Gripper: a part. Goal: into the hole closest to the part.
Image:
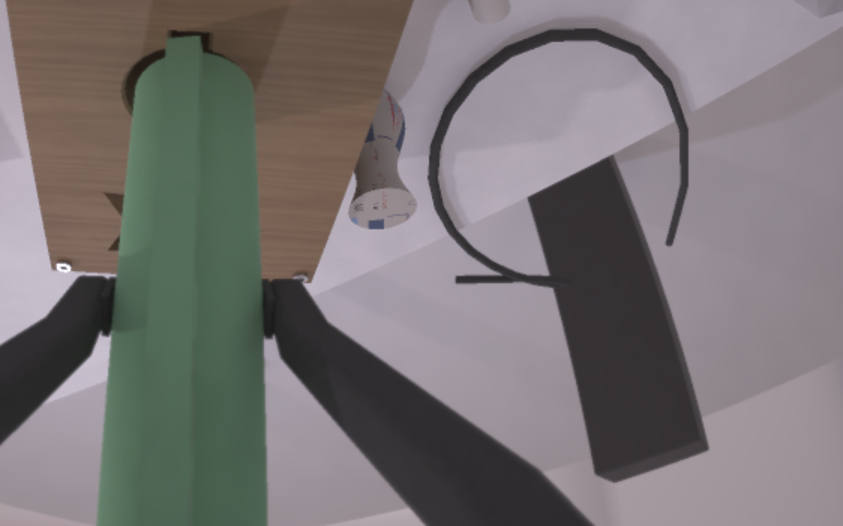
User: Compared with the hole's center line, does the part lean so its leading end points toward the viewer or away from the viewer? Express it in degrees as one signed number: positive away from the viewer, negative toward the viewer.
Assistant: 0

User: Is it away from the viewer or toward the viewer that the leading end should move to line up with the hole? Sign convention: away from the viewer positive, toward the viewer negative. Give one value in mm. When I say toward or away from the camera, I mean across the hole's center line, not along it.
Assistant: 1

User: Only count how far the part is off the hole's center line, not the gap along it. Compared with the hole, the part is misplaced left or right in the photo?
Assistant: Right

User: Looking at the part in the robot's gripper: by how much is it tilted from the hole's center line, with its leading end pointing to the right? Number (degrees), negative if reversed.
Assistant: 0

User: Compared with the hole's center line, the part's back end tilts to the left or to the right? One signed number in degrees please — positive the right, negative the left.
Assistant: 0

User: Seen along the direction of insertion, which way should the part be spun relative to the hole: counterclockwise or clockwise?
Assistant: It should be spun clockwise.

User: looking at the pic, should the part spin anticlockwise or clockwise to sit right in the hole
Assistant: clockwise

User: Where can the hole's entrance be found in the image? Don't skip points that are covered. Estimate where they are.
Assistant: [185, 94]

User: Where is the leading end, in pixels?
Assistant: [194, 93]

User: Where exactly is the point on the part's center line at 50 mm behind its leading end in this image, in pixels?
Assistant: [190, 243]

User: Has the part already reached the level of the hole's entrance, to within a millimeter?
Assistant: yes

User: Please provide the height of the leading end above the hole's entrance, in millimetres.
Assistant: 0 mm

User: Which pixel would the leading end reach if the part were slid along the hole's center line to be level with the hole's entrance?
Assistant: [194, 93]

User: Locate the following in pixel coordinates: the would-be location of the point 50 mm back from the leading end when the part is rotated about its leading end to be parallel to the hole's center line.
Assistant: [190, 243]
